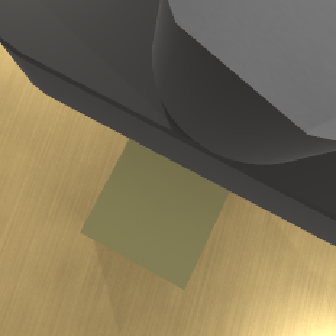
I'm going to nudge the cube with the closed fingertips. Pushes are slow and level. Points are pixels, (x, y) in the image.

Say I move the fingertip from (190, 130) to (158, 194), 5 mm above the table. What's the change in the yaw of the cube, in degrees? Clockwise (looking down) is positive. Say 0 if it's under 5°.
0
